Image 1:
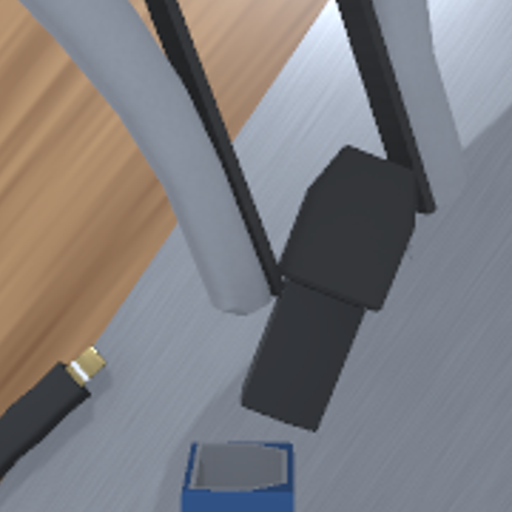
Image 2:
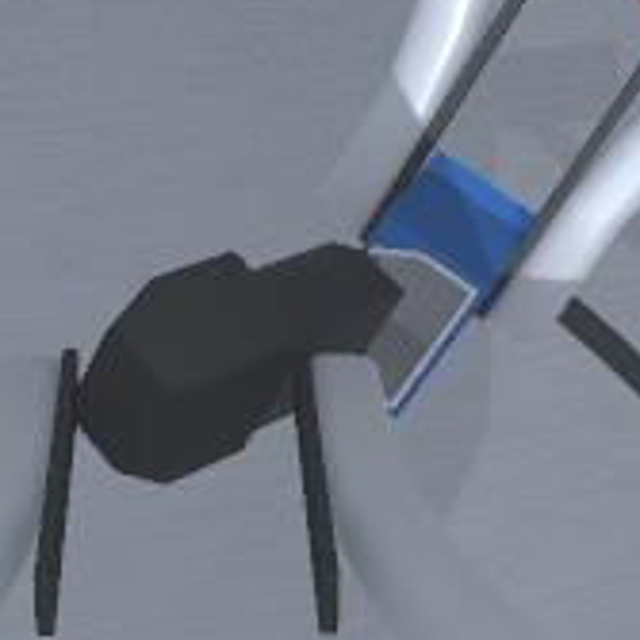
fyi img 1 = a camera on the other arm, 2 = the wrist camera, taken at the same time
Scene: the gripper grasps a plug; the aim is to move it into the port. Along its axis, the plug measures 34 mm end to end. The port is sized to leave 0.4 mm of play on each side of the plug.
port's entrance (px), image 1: [240, 465]
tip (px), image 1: [277, 411]
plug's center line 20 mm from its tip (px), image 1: [335, 265]
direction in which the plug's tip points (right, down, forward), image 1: [-0.36, 0.91, 0.19]
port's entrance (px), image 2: [389, 320]
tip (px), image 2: [341, 310]
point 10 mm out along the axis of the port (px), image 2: [363, 356]
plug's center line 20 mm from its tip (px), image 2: [214, 361]
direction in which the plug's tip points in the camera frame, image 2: [0.71, -0.25, 0.66]
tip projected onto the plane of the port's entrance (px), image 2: [363, 282]
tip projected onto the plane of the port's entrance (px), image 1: [276, 471]
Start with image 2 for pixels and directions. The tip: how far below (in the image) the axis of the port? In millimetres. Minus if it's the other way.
-4.2
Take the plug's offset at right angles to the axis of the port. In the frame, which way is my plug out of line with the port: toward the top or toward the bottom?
top
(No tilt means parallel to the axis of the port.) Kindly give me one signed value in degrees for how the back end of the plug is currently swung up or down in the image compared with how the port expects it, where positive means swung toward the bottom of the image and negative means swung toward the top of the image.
-2°
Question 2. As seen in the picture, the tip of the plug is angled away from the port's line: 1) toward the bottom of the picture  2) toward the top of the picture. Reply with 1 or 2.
1
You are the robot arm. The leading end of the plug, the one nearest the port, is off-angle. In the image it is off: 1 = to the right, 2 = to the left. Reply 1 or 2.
1
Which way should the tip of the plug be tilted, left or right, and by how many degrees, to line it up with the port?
Left, 23 degrees
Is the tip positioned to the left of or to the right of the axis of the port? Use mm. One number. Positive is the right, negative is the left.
-3.2
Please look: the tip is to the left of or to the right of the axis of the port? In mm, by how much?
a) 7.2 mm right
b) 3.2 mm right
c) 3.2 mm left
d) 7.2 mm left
c
